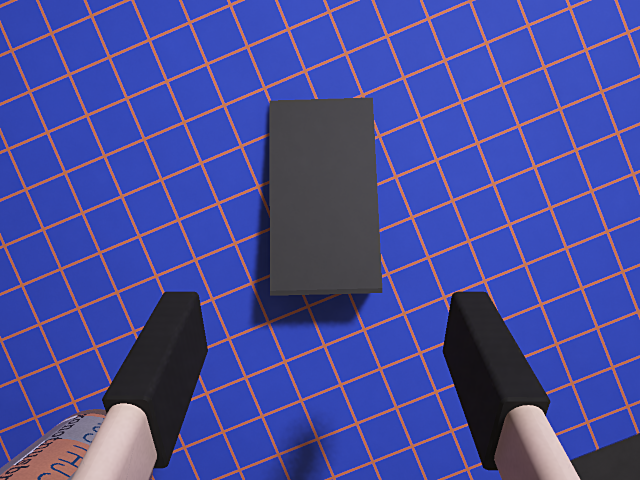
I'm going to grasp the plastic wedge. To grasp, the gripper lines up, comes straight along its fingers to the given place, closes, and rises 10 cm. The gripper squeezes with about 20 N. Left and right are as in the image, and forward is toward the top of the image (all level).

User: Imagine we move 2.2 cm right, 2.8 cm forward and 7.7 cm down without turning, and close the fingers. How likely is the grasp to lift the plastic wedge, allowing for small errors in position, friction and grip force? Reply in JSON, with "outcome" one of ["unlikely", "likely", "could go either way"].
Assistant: {"outcome": "unlikely"}

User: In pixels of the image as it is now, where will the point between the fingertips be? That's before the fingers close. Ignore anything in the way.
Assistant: (373, 220)
